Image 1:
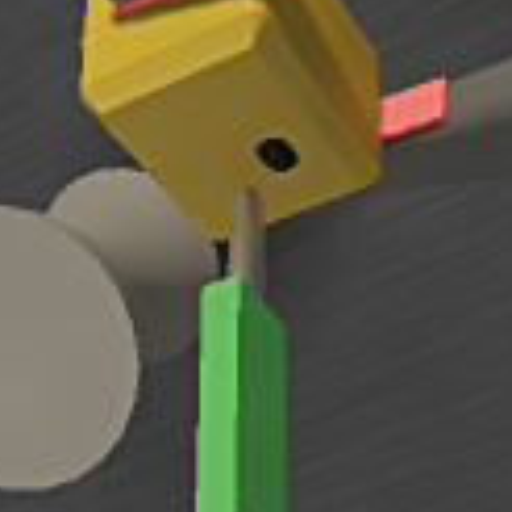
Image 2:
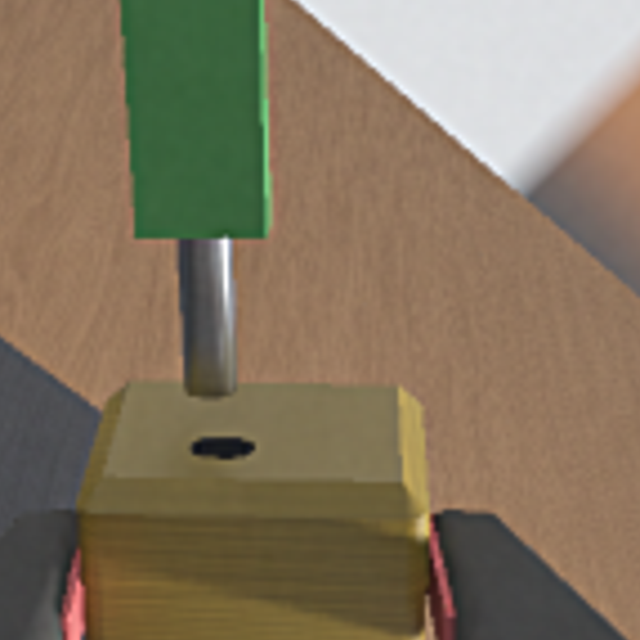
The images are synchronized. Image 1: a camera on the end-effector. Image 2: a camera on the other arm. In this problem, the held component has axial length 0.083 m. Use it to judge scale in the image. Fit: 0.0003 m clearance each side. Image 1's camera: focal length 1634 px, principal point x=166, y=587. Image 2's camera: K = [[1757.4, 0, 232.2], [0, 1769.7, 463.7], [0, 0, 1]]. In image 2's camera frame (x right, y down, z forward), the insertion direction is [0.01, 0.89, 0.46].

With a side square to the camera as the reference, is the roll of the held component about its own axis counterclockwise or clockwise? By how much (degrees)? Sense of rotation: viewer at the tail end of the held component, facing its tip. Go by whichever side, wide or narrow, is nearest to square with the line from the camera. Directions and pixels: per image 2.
Unclear from this view: somewhere between 34° clockwise and 4° counterclockwise. I'd look again from closer, or from another side.
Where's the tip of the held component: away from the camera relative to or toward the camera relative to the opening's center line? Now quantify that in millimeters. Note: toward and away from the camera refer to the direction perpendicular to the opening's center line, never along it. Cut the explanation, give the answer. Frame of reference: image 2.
Away, 4.7 mm
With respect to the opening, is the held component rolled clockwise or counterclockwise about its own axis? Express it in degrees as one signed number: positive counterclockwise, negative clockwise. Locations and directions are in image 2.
-2
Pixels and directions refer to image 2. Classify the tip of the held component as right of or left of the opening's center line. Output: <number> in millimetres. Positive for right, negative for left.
-0.9
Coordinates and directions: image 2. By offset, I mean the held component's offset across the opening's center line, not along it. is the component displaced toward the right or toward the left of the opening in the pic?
toward the left
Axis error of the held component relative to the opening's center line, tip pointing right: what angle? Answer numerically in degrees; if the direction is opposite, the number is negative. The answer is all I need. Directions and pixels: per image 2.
1
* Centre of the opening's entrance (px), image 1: x=277, y=155
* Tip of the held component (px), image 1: x=247, y=198
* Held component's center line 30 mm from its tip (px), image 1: x=242, y=427
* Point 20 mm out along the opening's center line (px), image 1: x=277, y=300
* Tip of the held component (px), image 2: x=211, y=390
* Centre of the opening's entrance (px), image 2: x=222, y=447
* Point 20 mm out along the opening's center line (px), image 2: x=218, y=228
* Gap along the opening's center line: 3.3 mm
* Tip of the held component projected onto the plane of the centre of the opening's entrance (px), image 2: x=211, y=423
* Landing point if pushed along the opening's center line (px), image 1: x=247, y=175
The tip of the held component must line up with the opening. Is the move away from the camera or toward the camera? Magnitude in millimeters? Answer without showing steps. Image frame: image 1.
Toward, 3.4 mm
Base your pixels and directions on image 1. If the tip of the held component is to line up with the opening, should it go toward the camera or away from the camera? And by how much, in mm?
Toward, 3.4 mm
